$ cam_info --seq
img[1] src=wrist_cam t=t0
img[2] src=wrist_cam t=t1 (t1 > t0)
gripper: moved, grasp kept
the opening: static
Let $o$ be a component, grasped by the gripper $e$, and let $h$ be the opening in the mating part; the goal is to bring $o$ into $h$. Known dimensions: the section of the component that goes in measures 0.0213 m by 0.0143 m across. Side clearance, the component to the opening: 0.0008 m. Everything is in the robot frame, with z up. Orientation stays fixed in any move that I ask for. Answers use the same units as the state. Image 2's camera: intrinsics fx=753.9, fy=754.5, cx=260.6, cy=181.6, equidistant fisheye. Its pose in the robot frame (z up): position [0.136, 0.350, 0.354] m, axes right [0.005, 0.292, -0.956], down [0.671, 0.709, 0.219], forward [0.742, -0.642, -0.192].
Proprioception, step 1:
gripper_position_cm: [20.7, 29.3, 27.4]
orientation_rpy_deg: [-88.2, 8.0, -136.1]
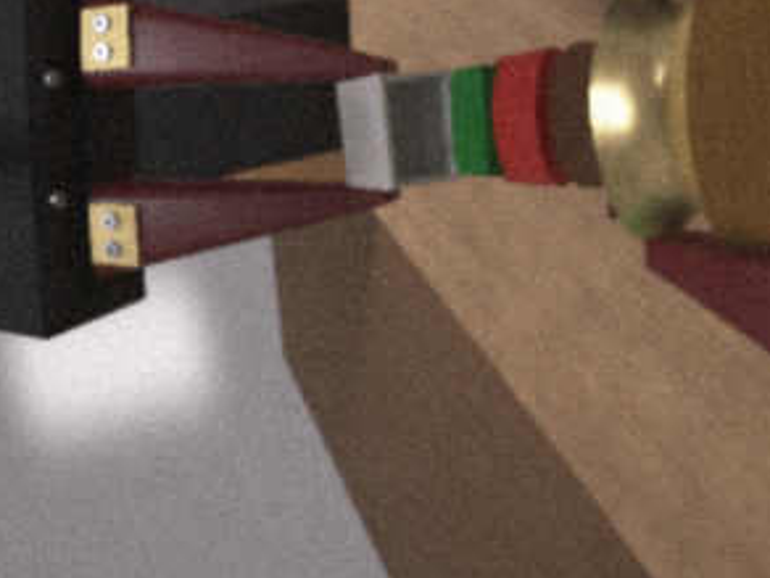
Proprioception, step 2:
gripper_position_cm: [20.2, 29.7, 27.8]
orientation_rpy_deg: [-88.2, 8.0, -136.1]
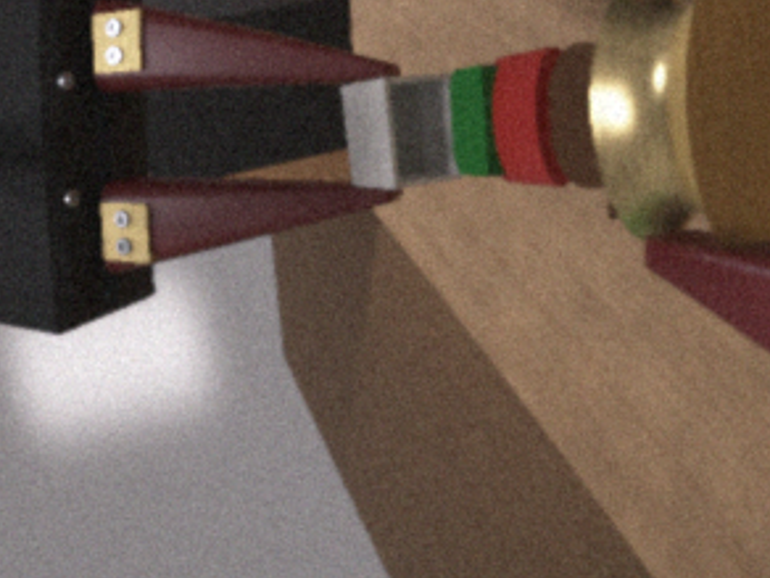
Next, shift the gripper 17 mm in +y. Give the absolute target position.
[20.2, 31.4, 27.8]
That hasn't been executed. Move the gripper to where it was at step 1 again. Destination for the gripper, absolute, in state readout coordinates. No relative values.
[20.7, 29.3, 27.4]
